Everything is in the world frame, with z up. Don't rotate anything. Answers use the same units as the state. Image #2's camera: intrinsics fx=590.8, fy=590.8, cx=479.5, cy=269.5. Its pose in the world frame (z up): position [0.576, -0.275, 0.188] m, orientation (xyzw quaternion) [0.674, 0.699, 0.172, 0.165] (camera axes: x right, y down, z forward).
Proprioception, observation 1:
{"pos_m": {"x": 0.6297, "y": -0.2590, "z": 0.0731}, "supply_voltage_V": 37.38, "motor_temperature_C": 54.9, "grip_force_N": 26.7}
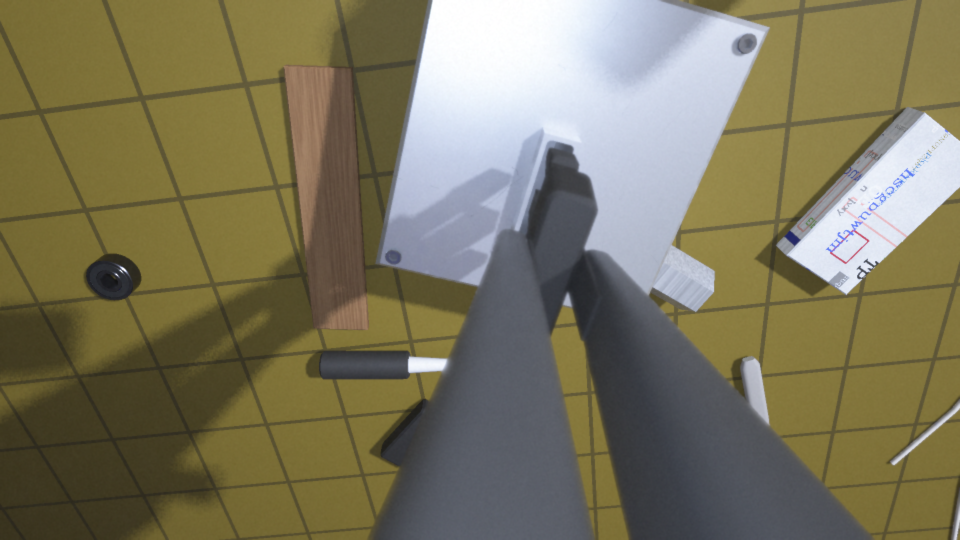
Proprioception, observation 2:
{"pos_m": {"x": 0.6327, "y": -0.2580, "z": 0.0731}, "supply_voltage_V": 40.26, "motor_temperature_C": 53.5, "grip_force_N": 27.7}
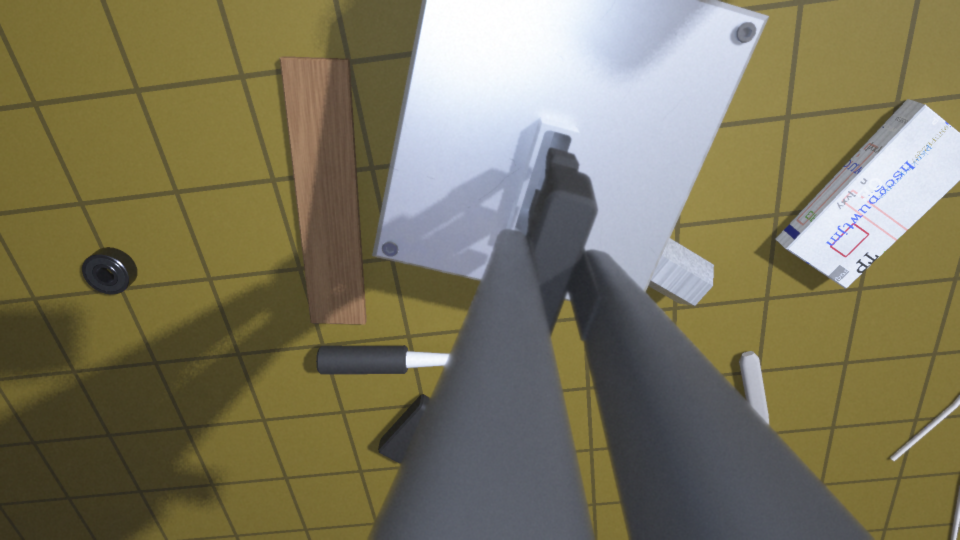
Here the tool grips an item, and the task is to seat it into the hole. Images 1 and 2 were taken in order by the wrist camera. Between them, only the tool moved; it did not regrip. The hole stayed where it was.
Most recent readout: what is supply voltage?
40.26 V
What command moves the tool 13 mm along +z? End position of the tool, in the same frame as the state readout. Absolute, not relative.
{"x": 0.6327, "y": -0.2580, "z": 0.0861}
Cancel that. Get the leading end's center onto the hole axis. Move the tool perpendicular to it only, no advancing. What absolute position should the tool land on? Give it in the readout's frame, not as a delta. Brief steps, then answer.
Now at {"x": 0.6327, "y": -0.2580, "z": 0.0731}
Move by {"x": 0.0003, "y": -0.0001, "z": 0.0000}
x: 0.6327 + 0.0003 = 0.6330
y: -0.2580 - 0.0001 = -0.2581
z: 0.0731 + 0.0000 = 0.0731
So: {"x": 0.6330, "y": -0.2581, "z": 0.0731}
